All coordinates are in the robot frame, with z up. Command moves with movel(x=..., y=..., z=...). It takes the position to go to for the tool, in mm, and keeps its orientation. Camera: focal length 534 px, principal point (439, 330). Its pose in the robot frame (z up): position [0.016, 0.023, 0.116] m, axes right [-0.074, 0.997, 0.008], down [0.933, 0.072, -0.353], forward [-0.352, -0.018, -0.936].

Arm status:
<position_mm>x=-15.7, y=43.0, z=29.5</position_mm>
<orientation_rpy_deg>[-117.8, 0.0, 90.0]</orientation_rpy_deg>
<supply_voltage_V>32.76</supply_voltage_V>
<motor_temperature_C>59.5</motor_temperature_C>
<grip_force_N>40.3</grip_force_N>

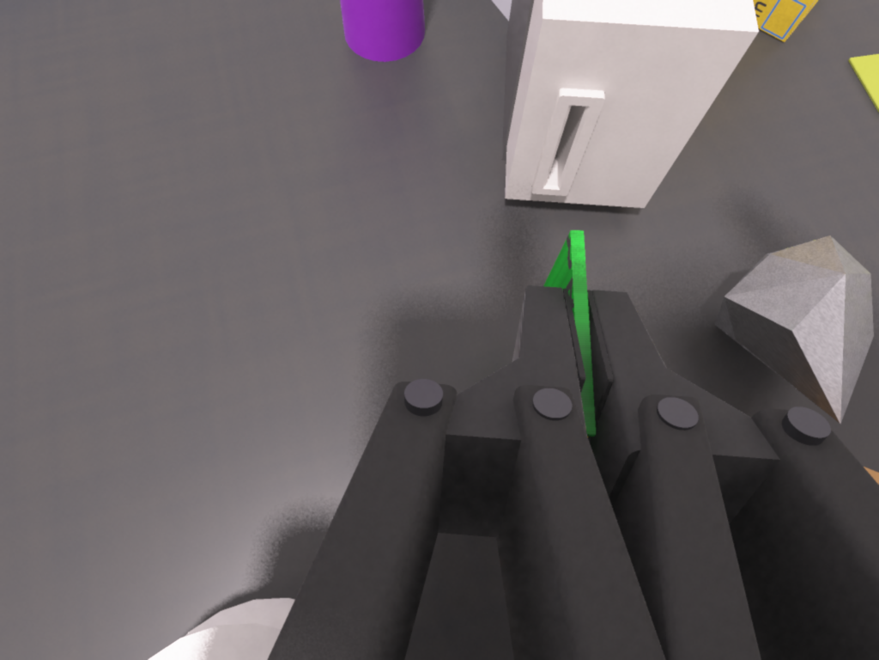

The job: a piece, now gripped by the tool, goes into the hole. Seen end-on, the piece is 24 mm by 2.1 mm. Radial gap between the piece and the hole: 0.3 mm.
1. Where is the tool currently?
x=-15.7, y=43.0, z=29.5
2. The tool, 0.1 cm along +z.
movel(x=-15.7, y=43.0, z=30.5)
